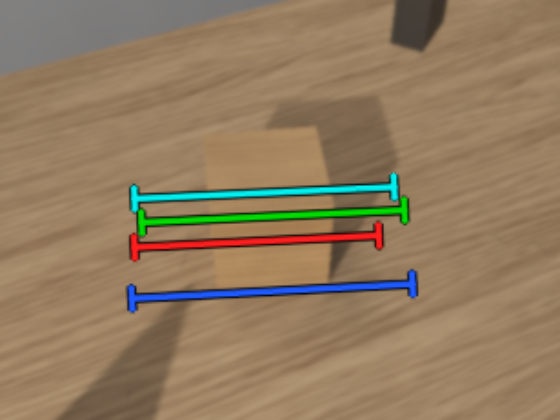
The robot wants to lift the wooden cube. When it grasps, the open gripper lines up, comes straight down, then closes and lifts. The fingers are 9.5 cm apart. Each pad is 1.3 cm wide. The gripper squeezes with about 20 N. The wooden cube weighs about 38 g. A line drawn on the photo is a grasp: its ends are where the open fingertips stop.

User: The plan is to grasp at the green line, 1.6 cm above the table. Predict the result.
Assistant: It's held firmly, and lifts cleanly.
